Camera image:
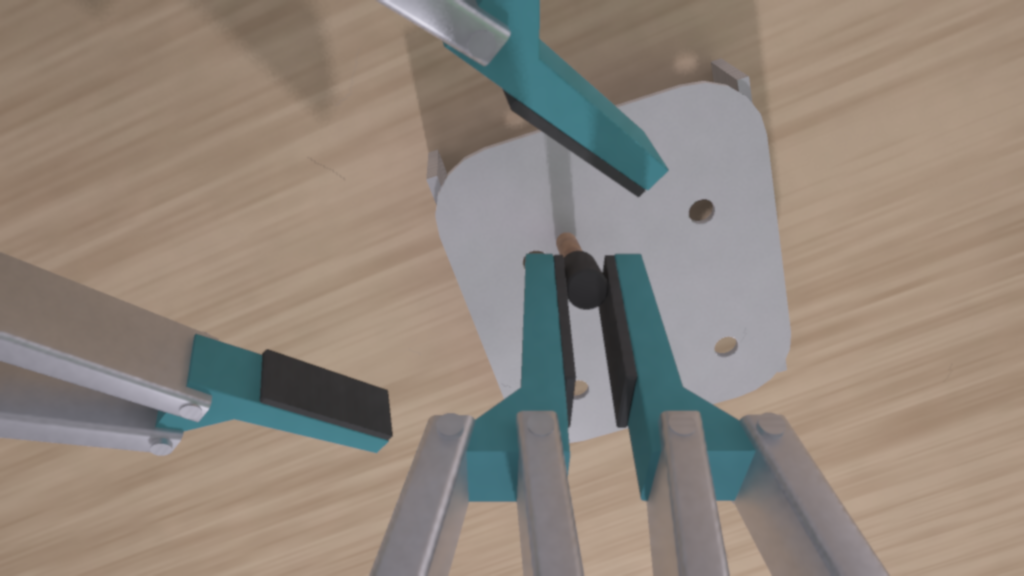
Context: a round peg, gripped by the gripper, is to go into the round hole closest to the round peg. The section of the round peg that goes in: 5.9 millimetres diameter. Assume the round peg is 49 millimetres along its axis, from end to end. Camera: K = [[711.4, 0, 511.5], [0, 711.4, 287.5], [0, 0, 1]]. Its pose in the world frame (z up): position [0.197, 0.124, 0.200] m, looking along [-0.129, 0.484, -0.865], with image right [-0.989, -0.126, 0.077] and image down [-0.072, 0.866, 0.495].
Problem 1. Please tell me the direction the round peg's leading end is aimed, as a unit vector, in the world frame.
[-0.09, 0.24, -0.97]
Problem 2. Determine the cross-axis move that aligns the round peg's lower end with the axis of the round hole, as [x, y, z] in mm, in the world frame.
[7.5, 7.3, 0.0]
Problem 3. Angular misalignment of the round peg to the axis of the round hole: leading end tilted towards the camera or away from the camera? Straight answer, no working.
Away
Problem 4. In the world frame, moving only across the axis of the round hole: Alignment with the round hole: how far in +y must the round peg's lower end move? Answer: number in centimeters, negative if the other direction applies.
0.73
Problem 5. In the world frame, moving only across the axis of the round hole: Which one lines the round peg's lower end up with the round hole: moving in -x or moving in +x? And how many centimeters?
+x, 0.75 cm
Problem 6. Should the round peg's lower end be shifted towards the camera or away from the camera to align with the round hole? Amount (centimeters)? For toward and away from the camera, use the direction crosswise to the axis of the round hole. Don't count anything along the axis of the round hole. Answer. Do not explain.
Away, 0.39 cm
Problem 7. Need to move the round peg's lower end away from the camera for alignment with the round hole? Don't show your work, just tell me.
Yes
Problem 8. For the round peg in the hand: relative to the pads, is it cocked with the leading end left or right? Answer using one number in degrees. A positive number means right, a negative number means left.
0
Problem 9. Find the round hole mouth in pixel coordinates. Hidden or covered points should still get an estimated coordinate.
(535, 262)
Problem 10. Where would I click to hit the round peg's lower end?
(566, 242)
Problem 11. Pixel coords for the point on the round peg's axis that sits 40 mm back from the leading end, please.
(582, 278)
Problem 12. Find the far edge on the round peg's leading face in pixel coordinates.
(569, 252)
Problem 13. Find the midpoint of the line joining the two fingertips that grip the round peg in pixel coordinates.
(581, 279)
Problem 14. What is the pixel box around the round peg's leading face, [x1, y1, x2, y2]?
[555, 232, 577, 253]
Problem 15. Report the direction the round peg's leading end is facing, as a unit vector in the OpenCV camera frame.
[-0.02, -0.26, 0.96]
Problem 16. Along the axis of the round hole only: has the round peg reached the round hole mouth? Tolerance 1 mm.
Yes
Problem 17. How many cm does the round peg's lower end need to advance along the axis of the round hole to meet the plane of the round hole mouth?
0.09 cm
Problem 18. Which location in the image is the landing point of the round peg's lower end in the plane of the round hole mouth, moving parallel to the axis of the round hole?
(566, 241)
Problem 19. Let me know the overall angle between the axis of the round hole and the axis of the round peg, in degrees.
15°
